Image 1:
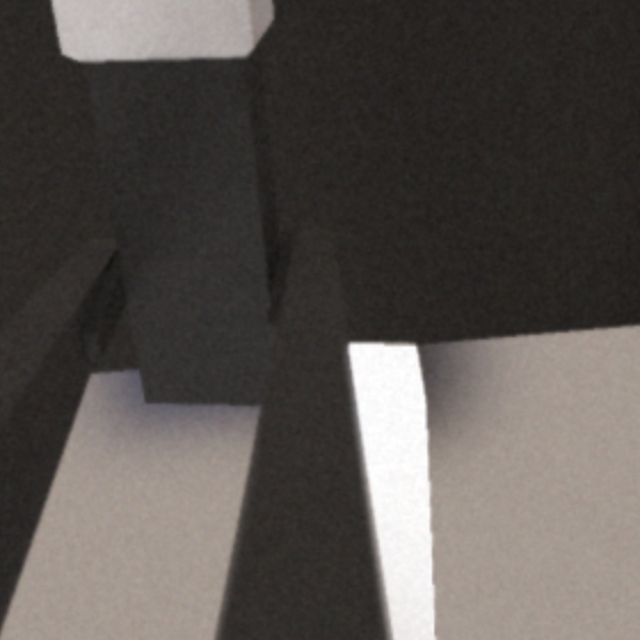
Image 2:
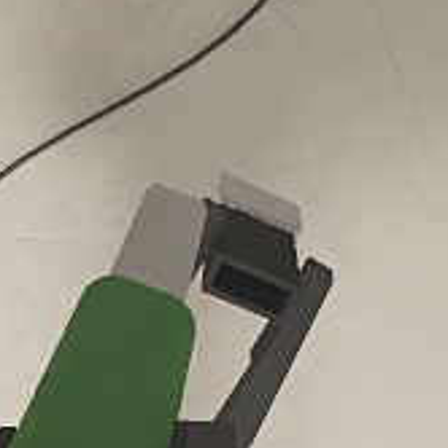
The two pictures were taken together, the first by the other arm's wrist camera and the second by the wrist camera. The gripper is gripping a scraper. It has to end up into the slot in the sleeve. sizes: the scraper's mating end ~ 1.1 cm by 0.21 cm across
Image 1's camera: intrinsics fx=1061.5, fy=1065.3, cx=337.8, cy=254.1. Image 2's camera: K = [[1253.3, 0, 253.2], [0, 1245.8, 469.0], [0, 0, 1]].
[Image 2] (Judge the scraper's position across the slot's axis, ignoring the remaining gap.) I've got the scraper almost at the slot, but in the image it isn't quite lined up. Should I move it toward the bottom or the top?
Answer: bottom
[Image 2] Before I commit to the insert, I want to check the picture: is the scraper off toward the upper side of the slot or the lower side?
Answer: It's off toward the upper side in the picture.
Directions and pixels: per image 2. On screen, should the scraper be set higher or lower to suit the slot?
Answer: lower
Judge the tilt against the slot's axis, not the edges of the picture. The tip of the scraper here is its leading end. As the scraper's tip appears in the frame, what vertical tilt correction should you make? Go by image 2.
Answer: Tip tilted down
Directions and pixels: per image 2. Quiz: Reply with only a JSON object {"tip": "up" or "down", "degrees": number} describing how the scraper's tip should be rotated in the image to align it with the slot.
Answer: {"tip": "down", "degrees": 3}
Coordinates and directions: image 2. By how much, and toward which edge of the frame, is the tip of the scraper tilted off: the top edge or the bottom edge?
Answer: 3° toward the top edge
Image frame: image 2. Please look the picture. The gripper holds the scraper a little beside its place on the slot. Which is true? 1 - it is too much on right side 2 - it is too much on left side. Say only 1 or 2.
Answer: 2
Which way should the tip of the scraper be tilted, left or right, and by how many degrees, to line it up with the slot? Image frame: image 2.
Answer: Left, 2 degrees
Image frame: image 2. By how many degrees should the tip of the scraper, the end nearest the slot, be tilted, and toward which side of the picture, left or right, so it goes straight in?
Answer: 2° to the left
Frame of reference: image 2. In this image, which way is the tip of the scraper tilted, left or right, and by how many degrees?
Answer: Right, 2 degrees
